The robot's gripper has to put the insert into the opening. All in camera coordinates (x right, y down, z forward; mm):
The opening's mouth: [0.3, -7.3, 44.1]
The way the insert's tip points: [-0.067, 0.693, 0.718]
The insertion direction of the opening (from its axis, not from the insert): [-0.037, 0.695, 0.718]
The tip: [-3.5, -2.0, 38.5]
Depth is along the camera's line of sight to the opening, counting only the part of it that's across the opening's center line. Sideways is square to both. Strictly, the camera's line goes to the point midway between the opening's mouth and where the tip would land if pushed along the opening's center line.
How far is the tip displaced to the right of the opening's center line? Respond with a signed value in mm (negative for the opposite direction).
-4

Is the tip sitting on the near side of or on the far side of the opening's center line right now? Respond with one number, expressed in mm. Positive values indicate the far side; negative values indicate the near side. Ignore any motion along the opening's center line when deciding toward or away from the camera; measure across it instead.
-8

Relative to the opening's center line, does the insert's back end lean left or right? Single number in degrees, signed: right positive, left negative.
2
